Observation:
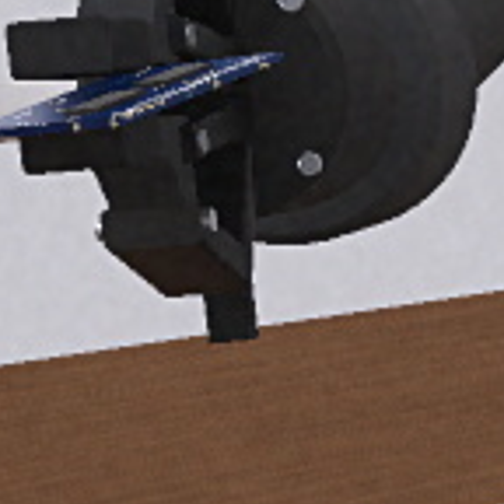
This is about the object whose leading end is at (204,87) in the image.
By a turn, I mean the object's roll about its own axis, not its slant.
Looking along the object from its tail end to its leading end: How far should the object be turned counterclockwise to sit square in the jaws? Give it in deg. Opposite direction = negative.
+15

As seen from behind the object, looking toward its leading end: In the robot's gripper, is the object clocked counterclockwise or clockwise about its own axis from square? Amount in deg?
clockwise, 15°

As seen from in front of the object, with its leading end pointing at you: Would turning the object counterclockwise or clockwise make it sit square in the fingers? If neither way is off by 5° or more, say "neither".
clockwise

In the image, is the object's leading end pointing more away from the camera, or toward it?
toward

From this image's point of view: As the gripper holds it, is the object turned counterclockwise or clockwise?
counterclockwise
